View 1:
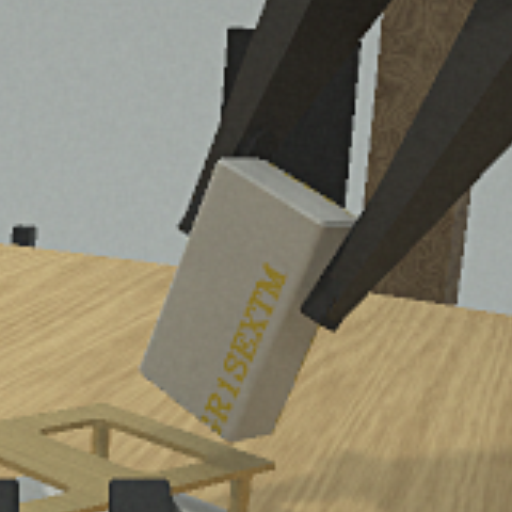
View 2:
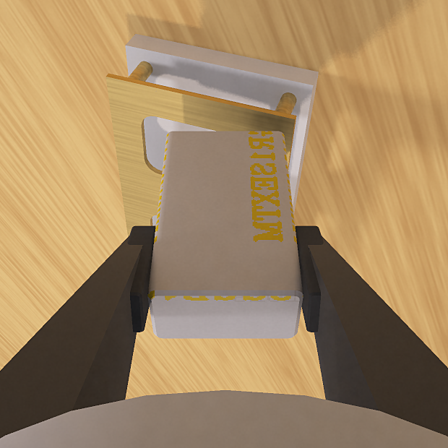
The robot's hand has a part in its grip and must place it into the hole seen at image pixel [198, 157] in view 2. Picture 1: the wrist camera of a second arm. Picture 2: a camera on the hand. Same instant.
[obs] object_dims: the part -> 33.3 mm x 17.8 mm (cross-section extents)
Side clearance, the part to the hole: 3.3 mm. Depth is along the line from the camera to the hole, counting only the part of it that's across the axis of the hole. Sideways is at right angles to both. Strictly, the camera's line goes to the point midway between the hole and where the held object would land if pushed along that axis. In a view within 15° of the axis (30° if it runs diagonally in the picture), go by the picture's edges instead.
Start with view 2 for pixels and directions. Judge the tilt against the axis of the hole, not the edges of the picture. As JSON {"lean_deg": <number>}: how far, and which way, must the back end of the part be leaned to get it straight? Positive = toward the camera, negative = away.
{"lean_deg": -8}
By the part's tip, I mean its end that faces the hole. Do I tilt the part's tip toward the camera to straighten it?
Yes.
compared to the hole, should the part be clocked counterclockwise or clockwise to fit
clockwise
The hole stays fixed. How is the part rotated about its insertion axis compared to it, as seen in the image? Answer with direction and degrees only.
counterclockwise 2 degrees
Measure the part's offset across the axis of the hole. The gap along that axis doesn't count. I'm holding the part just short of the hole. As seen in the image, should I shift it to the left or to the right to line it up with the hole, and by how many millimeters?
To the left, 6.7 mm
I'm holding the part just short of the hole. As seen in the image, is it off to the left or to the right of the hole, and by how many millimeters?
To the right, 6.7 mm
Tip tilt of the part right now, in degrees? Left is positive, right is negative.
+17°
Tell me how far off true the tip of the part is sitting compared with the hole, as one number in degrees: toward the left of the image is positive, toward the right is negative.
17°
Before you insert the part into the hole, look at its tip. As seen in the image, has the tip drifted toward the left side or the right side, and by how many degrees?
The left side, 17 degrees
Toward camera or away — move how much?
17.7 mm away from the camera.
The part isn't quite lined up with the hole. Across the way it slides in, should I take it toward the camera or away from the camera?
away
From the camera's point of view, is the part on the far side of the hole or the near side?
The near side
